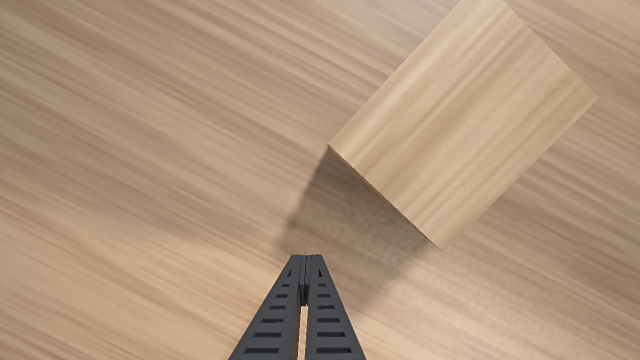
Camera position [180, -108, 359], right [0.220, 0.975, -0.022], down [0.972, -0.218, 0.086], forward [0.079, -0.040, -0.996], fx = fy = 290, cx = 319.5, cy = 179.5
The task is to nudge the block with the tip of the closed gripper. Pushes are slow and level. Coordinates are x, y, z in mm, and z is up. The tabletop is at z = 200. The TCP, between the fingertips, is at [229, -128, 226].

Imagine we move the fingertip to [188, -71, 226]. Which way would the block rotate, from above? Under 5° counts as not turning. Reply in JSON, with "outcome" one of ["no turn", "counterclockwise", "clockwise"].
{"outcome": "no turn"}
